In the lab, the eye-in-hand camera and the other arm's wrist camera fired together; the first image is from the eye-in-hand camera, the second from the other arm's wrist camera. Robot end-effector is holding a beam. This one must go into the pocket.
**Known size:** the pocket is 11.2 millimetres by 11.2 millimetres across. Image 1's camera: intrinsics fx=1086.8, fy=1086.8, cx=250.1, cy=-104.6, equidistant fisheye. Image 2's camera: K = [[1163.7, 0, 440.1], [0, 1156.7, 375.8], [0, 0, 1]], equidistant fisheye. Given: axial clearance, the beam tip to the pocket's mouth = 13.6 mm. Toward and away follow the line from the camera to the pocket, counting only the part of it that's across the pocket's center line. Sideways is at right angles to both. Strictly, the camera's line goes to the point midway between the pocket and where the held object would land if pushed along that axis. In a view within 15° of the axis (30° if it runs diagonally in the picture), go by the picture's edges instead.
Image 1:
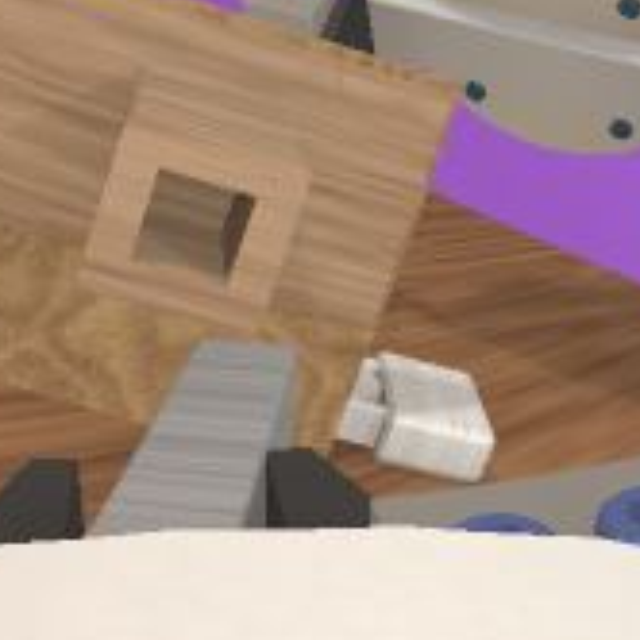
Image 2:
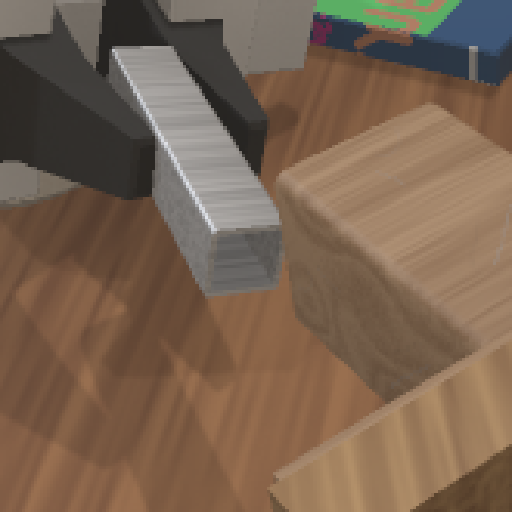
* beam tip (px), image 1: [246, 387]
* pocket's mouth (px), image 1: [193, 228]
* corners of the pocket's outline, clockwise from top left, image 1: [159, 167], [257, 196], [226, 287], [129, 259]
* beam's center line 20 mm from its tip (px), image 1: [212, 470]
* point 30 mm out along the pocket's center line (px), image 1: [194, 334]
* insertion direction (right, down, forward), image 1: [-0.06, 0.00, 1.00]
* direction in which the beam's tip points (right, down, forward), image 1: [0.14, 0.07, 0.99]
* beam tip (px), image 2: [246, 261]
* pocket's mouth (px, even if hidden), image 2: [365, 213]
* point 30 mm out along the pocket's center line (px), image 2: [227, 104]
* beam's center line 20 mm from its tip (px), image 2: [195, 174]
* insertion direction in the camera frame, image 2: [0.63, 0.56, -0.54]
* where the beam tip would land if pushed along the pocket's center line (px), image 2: [309, 319]
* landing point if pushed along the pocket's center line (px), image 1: [240, 336]
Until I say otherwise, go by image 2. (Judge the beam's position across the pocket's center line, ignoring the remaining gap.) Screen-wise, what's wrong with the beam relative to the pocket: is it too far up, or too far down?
It's too far down on the screen.
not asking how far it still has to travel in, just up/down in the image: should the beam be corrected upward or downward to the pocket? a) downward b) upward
b
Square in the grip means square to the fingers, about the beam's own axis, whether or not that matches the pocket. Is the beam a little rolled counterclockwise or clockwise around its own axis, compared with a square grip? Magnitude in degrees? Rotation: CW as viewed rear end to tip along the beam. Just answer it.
4 deg clockwise
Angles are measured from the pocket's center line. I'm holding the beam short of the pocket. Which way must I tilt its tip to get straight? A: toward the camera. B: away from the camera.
B
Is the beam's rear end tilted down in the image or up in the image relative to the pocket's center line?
up
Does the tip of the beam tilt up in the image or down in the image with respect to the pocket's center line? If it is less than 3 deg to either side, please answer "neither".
down
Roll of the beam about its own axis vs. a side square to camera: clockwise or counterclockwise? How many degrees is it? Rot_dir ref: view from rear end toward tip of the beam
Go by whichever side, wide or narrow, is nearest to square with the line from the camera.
32 deg counterclockwise
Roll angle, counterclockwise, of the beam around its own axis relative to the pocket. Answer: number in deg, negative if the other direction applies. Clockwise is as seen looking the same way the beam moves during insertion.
17
